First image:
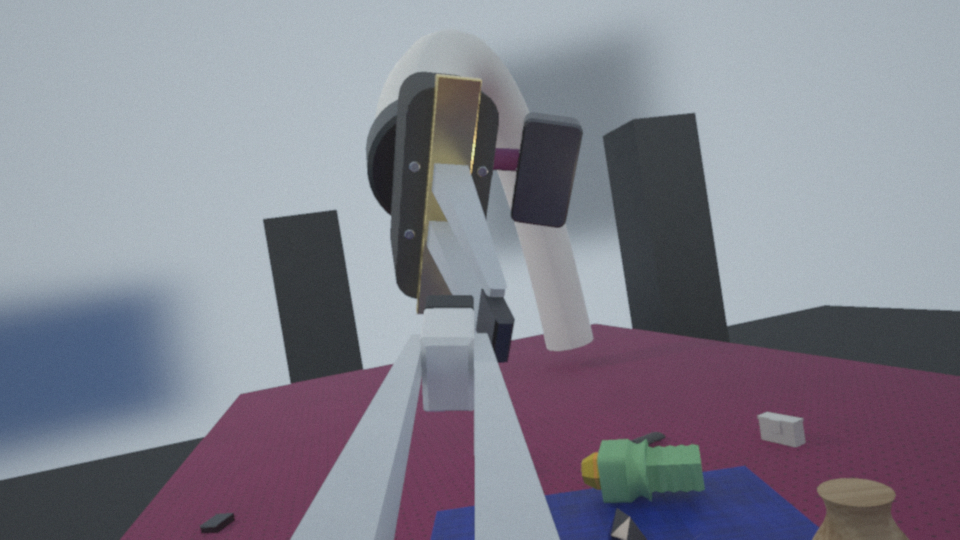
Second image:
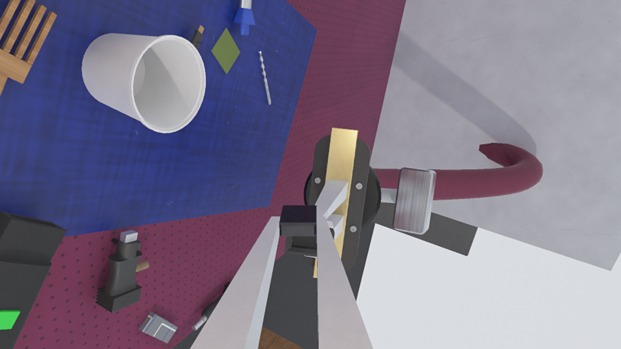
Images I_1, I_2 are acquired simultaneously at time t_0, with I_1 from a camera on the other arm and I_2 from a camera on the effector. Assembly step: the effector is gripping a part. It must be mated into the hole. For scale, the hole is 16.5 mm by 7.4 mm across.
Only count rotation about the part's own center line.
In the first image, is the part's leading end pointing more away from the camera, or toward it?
toward
